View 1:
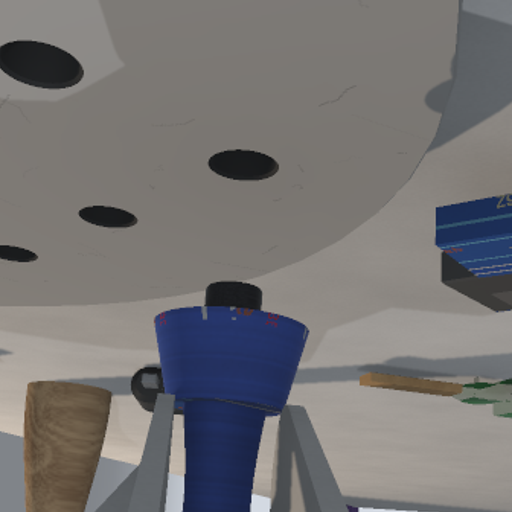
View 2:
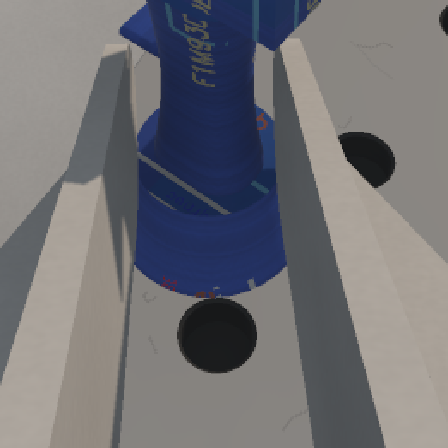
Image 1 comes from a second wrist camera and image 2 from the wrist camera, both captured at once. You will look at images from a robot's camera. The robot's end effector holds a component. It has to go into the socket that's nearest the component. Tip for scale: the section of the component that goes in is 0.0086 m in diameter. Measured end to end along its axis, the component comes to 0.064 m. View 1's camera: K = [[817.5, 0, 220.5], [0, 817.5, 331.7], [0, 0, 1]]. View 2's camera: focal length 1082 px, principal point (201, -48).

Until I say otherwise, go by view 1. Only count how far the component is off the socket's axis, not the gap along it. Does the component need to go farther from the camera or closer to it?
Closer to the camera, by 4 mm.
